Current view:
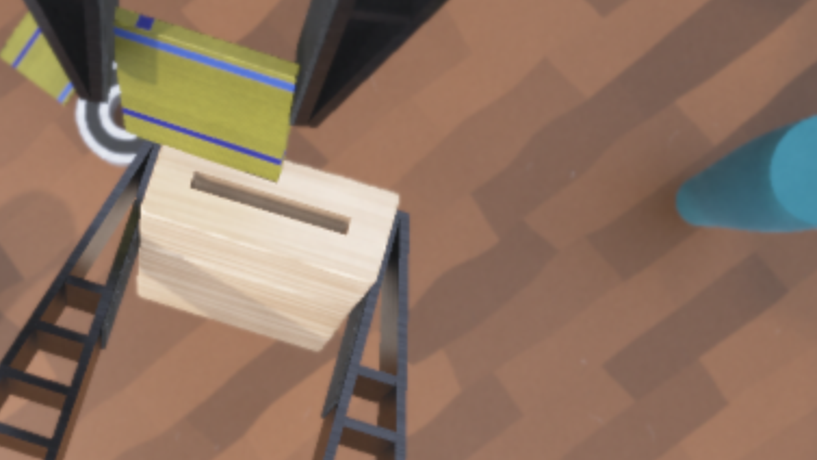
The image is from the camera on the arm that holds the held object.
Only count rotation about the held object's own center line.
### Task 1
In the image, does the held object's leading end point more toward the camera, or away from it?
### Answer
away

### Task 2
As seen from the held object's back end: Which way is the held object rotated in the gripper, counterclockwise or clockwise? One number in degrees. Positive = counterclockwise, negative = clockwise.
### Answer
-14
